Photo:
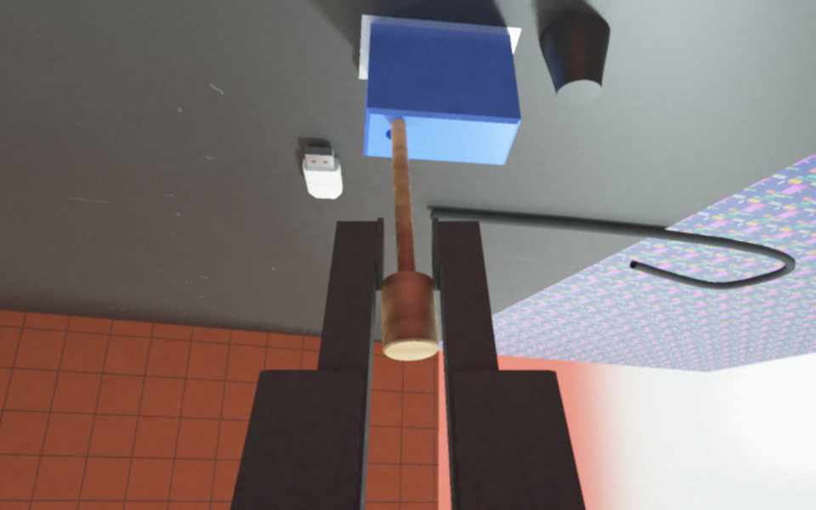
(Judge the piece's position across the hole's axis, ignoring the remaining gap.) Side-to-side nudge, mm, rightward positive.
-1 mm

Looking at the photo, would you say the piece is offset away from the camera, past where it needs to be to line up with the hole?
No

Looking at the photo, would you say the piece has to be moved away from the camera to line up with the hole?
Yes

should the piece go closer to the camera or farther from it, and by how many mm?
farther from the camera, 5 mm

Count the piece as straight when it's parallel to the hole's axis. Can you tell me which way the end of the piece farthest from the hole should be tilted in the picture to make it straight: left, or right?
Left

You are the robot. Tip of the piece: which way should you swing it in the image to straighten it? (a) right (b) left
a

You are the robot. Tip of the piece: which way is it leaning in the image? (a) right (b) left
b
